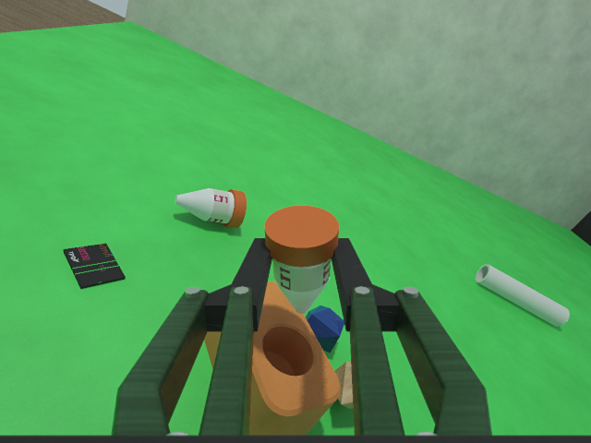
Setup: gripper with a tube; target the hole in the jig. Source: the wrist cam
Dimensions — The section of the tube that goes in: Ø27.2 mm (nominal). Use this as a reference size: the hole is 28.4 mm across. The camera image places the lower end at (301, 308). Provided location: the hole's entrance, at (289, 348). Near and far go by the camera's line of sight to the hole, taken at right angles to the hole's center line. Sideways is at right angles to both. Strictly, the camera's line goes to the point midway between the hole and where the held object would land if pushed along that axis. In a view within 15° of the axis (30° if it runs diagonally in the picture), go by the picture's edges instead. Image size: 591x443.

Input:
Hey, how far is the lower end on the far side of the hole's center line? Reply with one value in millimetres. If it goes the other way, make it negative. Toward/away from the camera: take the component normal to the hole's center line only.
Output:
+13
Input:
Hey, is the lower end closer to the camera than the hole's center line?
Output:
No
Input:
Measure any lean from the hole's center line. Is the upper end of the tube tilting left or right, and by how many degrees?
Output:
Left, 21 degrees
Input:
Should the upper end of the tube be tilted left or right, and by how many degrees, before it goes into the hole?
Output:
Right, 21 degrees
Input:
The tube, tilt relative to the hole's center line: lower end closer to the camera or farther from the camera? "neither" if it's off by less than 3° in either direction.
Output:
Farther
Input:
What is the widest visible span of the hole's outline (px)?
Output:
57
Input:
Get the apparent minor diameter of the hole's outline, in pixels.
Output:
42
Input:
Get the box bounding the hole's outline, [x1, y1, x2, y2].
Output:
[263, 325, 314, 374]
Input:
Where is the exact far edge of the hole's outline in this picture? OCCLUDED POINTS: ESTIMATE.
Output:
(300, 331)
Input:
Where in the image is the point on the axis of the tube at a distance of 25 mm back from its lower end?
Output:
(301, 273)
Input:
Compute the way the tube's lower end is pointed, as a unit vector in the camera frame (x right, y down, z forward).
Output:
[0.00, 0.83, 0.55]
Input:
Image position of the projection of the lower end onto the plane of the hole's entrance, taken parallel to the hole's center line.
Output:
(290, 326)
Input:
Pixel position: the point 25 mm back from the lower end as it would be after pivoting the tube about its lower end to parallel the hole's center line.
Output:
(323, 275)
